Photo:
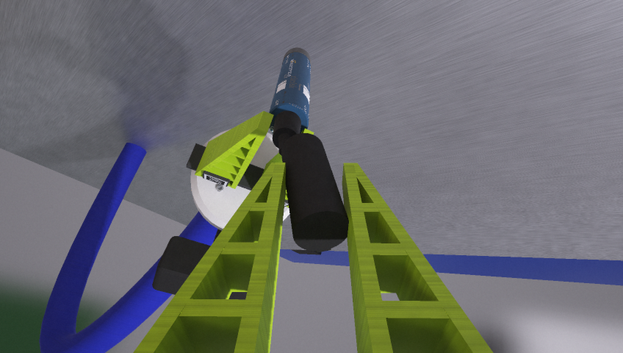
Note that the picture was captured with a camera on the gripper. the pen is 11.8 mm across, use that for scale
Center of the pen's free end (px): (283, 152)
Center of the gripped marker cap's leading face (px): (302, 151)
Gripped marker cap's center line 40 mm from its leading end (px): (322, 232)
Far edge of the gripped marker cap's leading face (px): (300, 168)
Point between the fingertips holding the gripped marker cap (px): (314, 173)
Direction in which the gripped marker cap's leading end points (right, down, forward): [-0.16, -0.61, 0.77]
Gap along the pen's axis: 1.4 mm
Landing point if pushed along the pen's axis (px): (302, 149)
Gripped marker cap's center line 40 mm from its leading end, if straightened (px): (297, 231)
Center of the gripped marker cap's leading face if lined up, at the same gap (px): (283, 154)

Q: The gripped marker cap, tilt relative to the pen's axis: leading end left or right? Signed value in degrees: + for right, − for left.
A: -10

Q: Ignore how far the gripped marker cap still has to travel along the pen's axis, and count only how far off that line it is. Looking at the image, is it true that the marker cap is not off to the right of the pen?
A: No

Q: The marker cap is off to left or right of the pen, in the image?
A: Right

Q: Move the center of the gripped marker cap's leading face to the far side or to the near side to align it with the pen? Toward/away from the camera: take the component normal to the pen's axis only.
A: Far side

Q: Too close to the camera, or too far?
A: Too close.
